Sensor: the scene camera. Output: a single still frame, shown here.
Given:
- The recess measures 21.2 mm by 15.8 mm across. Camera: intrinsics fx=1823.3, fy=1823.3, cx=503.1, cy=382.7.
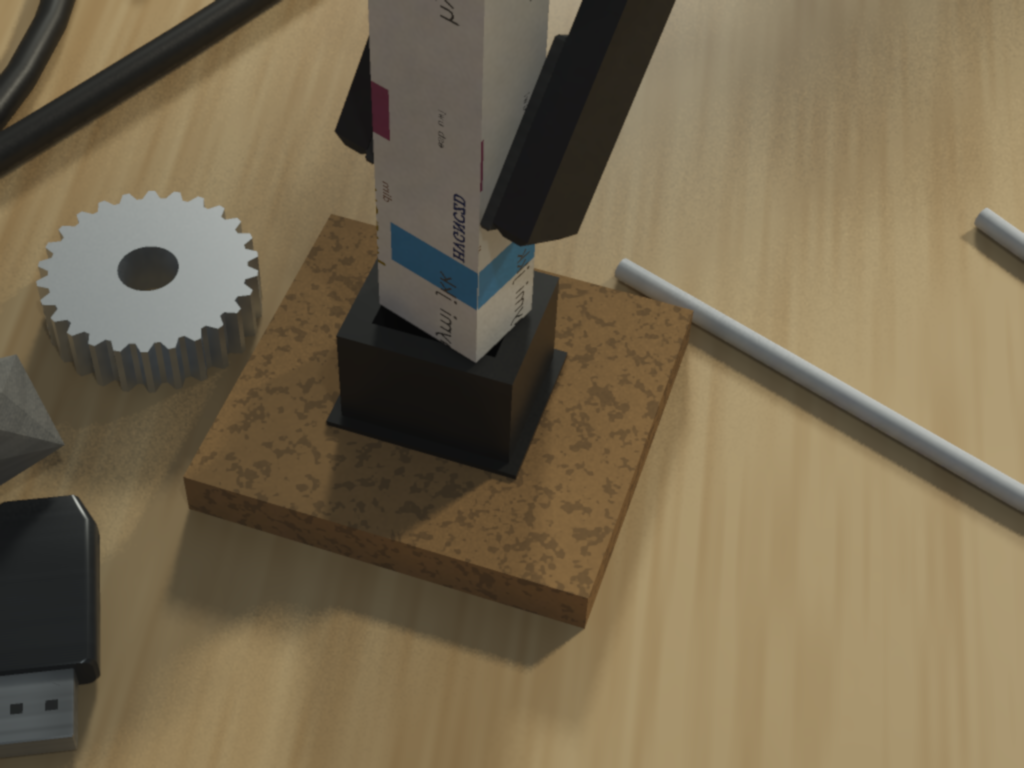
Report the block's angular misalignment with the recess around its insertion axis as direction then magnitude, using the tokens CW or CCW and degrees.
CW 19

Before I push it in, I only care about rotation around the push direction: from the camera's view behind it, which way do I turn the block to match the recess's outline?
Counterclockwise

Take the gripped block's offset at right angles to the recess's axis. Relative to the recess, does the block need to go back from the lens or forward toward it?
Back from the lens, 1 mm.

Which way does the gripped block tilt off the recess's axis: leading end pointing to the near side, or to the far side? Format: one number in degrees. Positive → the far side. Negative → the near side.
0

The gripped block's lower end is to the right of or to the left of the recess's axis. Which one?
right

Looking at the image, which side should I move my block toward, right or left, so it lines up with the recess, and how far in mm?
Left, 1 mm
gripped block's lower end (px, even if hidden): x=455, y=308
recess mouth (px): x=449, y=306
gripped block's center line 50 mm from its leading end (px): x=457, y=75
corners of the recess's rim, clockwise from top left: x=405, y=256, x=526, y=288, x=495, y=357, x=371, y=323
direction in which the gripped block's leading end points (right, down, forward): [-0.03, 0.63, 0.77]
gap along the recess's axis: 0 mm
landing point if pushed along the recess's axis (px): x=455, y=309
